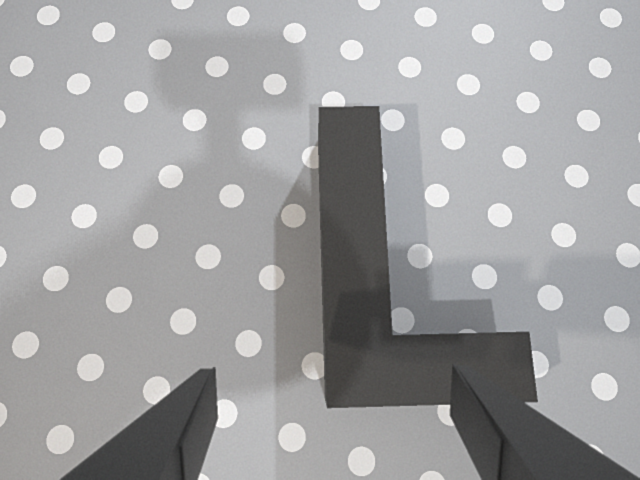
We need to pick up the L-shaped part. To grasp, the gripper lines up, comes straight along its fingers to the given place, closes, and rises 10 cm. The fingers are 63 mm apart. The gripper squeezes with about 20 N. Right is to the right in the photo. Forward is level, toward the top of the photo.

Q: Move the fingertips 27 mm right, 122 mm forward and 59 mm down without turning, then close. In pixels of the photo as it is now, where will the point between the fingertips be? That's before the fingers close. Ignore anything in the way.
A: [387, 94]

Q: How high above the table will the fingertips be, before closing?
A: 28 mm

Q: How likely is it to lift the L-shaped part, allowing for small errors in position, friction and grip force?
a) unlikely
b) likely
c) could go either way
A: c
